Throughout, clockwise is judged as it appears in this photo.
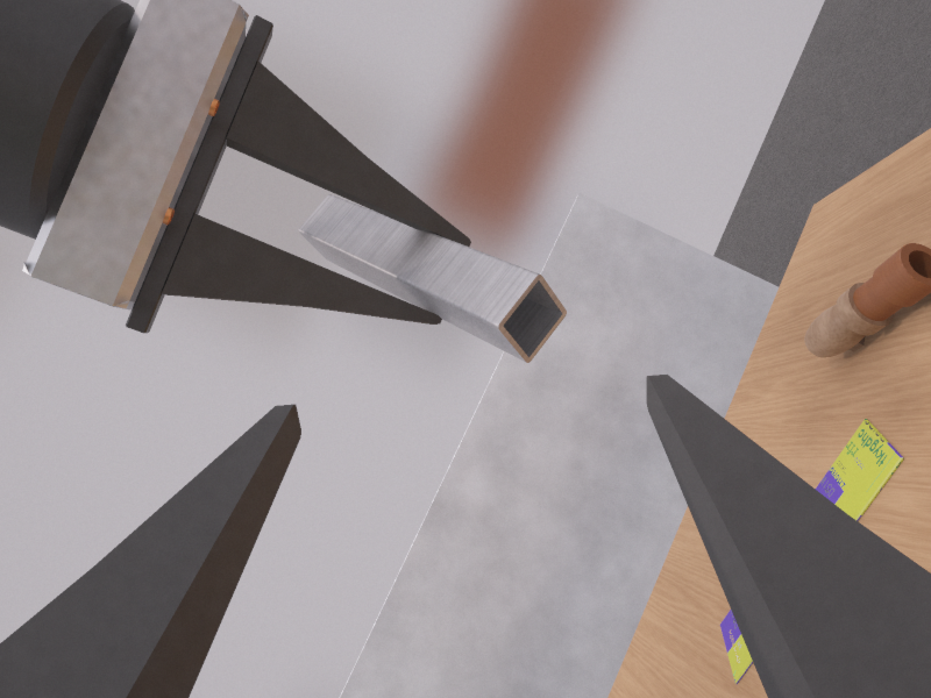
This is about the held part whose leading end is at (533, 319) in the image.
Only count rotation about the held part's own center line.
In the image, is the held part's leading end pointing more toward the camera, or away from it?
toward
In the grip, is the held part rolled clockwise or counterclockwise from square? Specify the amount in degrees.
15.9° clockwise
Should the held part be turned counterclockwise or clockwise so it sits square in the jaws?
counterclockwise
